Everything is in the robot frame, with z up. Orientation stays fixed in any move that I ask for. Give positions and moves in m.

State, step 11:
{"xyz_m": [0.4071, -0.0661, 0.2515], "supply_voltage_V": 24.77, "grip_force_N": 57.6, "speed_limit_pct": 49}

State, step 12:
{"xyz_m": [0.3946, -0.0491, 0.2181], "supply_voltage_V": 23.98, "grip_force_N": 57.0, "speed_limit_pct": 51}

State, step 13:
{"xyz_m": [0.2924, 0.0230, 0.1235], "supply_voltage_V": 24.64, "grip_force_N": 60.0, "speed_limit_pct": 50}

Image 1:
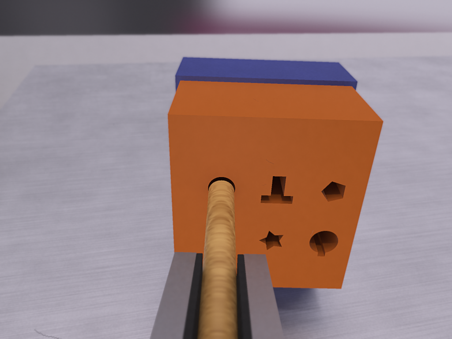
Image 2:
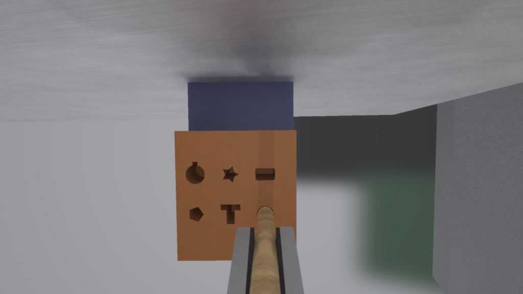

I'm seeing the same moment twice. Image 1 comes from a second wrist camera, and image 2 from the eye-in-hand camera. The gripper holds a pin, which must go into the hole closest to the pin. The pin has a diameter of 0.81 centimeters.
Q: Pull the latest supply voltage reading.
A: 24.64 V
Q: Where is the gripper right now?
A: [0.2924, 0.0230, 0.1235]
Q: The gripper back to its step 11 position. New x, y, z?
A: [0.4071, -0.0661, 0.2515]
